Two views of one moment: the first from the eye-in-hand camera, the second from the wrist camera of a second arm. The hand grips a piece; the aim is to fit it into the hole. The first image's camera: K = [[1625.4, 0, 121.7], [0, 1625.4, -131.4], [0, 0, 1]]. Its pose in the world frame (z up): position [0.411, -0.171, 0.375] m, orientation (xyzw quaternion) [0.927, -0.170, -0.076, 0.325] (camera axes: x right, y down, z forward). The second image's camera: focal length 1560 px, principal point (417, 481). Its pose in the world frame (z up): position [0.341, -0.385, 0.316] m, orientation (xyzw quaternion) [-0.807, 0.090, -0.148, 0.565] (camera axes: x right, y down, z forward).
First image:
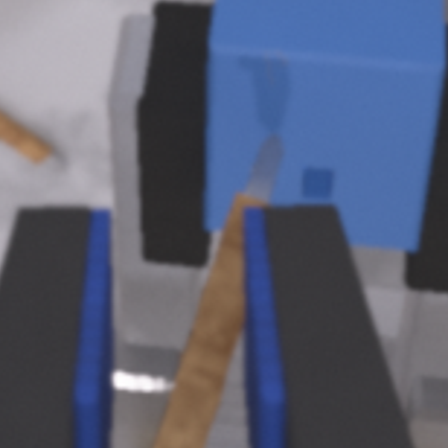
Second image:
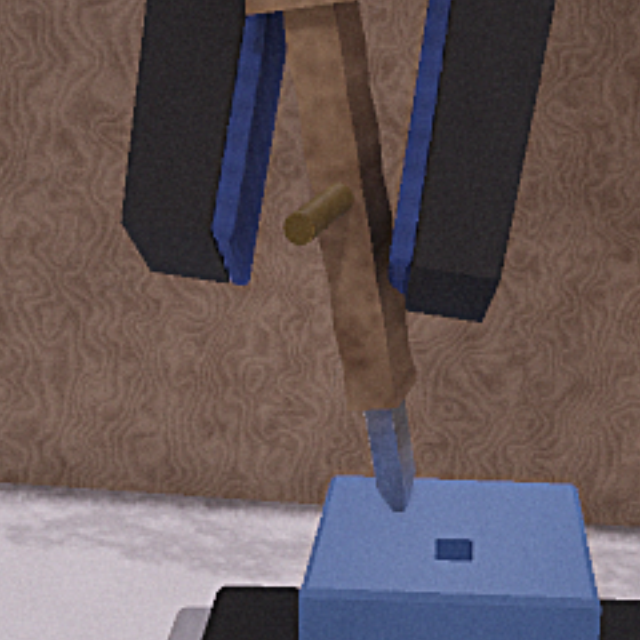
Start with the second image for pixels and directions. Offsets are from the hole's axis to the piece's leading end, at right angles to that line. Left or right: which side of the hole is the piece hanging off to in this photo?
left

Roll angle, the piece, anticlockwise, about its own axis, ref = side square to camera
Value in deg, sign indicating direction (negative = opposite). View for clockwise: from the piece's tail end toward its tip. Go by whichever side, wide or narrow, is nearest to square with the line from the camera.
-17

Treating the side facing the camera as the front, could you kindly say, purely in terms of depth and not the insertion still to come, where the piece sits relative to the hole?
Behind it

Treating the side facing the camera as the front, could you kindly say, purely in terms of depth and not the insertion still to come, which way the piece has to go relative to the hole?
Toward the front

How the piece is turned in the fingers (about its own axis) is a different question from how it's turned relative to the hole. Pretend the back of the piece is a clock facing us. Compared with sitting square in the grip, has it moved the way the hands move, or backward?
It has moved the way the hands move, 12°.

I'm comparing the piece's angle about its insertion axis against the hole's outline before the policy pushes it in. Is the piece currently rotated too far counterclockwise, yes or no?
No.

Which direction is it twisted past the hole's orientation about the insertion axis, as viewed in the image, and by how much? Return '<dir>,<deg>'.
clockwise,12

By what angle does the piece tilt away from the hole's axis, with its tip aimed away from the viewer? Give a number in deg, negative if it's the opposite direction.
3

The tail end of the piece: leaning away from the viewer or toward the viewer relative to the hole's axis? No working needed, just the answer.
toward
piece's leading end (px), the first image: (274, 139)
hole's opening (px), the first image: (317, 184)
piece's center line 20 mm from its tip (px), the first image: (216, 324)
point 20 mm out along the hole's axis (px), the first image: (305, 369)
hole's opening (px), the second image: (454, 549)
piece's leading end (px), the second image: (401, 507)
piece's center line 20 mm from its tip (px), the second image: (360, 252)
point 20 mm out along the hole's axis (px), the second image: (464, 277)
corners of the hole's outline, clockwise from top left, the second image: (436, 538), (472, 539), (472, 561), (435, 559)
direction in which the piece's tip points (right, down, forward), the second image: [0.14, 0.92, 0.35]
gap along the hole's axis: 0.8 mm
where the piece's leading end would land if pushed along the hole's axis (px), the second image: (400, 517)
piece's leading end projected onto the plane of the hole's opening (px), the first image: (275, 133)

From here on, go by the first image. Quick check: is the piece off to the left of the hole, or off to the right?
It's off to the left.

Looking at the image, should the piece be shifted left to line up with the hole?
No
